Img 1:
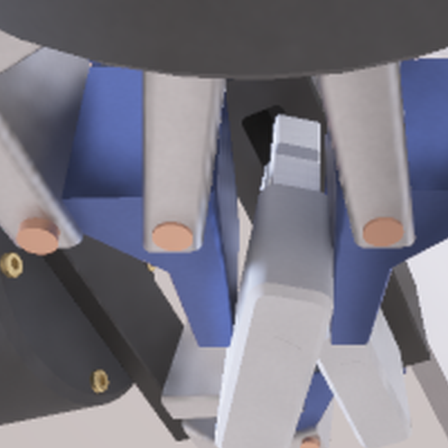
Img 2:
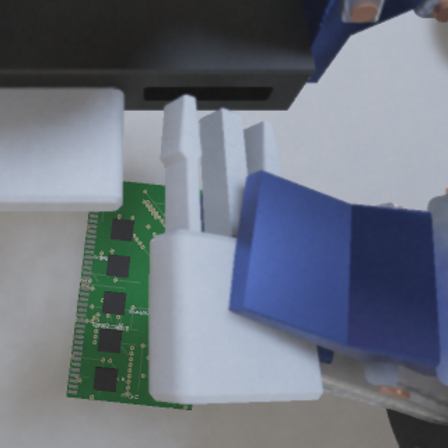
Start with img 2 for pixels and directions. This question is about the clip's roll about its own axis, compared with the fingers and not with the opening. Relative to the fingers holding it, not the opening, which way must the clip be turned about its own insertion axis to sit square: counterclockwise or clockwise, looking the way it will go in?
Counterclockwise
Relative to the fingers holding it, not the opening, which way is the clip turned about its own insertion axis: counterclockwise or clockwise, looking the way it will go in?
Clockwise
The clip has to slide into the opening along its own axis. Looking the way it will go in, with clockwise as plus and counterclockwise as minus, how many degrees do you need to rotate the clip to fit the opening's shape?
-34°
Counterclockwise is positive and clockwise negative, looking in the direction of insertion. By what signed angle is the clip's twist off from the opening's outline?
-34°
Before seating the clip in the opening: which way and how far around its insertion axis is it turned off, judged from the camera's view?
clockwise 34°
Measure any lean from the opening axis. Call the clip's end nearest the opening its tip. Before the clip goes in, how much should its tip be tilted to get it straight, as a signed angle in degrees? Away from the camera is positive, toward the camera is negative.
-2°
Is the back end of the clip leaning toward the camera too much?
Yes
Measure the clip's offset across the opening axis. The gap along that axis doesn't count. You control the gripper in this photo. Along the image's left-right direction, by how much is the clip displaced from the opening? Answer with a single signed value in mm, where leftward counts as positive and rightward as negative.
-2.3 mm
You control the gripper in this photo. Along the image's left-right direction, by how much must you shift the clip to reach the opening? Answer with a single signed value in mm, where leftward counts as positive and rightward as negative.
+2.3 mm
